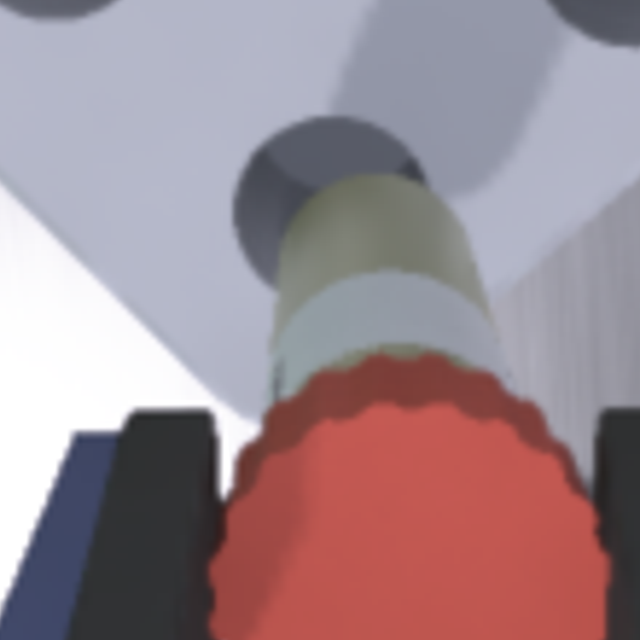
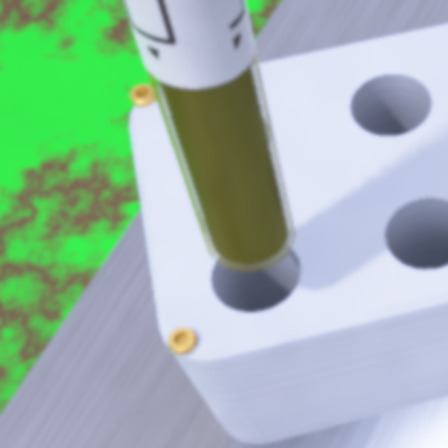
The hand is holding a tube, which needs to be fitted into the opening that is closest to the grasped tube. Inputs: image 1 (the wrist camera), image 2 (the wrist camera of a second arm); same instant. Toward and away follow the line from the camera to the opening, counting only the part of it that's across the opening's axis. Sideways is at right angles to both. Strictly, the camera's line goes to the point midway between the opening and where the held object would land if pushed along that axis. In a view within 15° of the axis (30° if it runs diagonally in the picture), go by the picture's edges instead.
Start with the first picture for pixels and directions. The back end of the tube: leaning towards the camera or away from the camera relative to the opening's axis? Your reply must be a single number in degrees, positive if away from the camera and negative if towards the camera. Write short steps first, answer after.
If it were straight, the tube would be seen about 17° from end-on
It's seen about 11° from end-on
Its back end leans 17 - 11 = 6° towards the camera, so its tip points away from the camera
Answer: -6
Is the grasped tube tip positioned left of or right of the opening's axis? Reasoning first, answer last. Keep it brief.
Tip at (376, 269), opening at (333, 214)
Gap along the axis ≈ 18.3 mm
Pushed straight in, it lands at (376, 219)
Its miss has a component of 43.5 px right
Scale that way ≈ 9.2 px/mm
Offset = 43.5 / 9.2 = 4.7 mm
Answer: Right
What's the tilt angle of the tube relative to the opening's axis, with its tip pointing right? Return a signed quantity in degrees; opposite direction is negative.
-1
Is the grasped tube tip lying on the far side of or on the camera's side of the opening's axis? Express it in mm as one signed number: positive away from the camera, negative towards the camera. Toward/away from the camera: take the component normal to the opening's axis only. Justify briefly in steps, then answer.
The first picture: tip at (376, 269), opening at (333, 214)
The second picture: tip at (251, 239), opening at (255, 274)
Let g be the gap along the axis, d the offset away from the first picture's camera, and s the offset to the right in the first picture
s ≈ 4.7 mm
In the first picture it looks 5.3 mm out along the axis: 0.28 g + 0.96 d - 0.03 s = 5.3
In the second picture it looks 7.5 mm out along the axis: 0.59 g - 0.45 d - 0.67 s = 7.5
Solving: g = 18.3 mm, d = 0.3 mm
Answer: 0.3
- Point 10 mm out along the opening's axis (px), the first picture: (331, 240)
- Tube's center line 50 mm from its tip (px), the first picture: (387, 381)
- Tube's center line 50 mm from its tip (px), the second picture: (203, 65)
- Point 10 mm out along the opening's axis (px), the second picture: (245, 250)
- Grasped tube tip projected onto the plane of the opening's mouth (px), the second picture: (271, 283)
